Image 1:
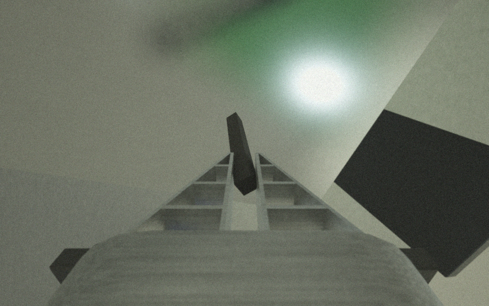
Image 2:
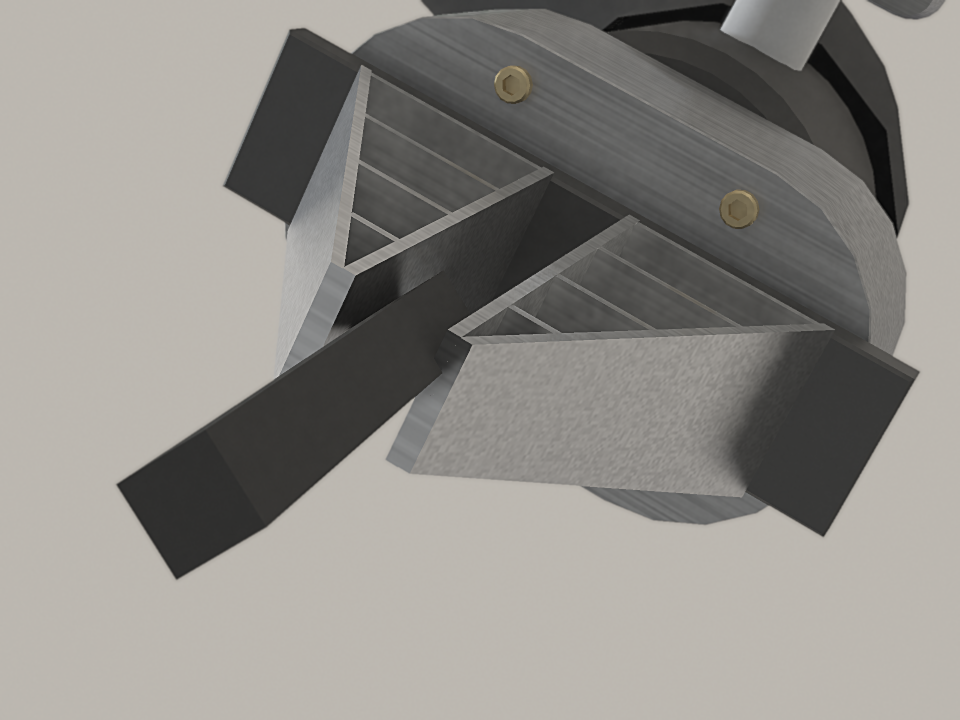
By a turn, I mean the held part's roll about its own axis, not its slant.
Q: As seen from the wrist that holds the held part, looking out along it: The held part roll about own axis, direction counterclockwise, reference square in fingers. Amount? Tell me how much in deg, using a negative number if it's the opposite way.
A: 31

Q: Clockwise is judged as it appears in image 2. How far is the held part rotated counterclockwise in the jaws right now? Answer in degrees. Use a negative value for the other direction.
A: -31

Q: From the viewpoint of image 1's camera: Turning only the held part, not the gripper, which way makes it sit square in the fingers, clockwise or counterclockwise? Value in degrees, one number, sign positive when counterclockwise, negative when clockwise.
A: -31

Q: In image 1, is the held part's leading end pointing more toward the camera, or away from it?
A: Away

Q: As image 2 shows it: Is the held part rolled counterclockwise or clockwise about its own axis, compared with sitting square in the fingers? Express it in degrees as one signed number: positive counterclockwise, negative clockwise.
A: -31
